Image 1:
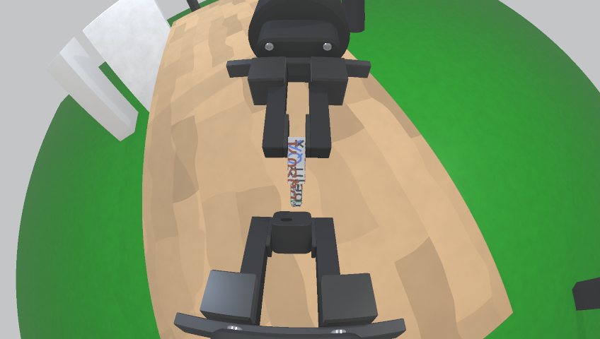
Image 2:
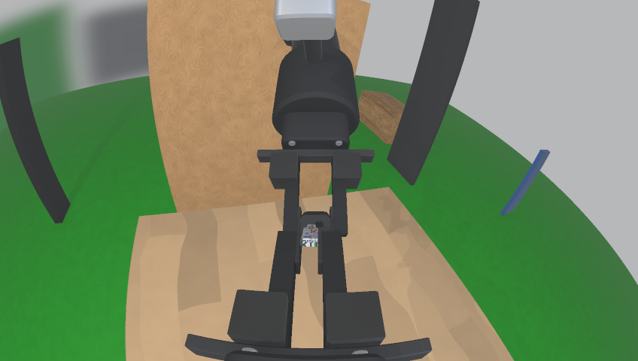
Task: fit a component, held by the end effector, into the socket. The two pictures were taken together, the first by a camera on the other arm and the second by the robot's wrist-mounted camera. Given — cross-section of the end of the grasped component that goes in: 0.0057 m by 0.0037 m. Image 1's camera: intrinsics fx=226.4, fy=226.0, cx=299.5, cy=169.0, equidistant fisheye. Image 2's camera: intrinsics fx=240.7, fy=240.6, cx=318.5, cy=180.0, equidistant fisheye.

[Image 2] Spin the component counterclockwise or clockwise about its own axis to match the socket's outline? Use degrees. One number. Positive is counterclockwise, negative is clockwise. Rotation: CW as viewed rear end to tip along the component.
2
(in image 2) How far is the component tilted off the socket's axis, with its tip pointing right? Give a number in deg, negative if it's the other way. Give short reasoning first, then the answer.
Tip at (311, 226)
30 mm back along its center line: (309, 240)
If it were straight, that would be at (309, 237)
The difference has a component of 0.4 px left
At about 2.02 px/mm, that's 0.4 / 2.02 = 0.2 mm
Its rear end leans asin(0.2 / 30) = 0° that way
=> 0
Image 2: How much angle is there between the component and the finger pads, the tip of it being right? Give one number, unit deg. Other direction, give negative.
0
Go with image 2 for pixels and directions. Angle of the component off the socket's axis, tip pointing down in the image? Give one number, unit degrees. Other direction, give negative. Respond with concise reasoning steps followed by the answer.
Tip at (311, 226)
30 mm back along its center line: (309, 240)
If it were straight, that would be at (309, 237)
The difference has a component of 3.1 px down in the image
At about 1.95 px/mm, that's 3.1 / 1.95 = 1.6 mm
Its rear end leans asin(1.6 / 30) = 3° that way, so its tip points up in the image
=> -3
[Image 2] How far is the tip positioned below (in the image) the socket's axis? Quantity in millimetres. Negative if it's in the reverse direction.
-0.1
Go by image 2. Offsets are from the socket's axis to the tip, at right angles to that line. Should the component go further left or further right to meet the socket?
right
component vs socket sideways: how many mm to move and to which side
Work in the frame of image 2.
4.8 mm, right
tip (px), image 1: (296, 206)
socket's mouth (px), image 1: (286, 219)
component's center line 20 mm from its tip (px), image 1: (296, 165)
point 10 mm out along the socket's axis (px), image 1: (286, 200)
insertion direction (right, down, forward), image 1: [-0.01, 0.98, 0.18]
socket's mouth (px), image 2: (319, 224)
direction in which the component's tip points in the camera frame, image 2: [0.00, -0.05, 1.00]
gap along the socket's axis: 7.3 mm
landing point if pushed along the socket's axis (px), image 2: (311, 224)
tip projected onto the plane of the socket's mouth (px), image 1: (296, 220)
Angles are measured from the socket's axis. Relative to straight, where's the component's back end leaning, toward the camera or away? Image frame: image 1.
It's leaning away from the camera.
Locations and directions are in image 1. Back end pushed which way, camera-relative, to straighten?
Toward the camera.
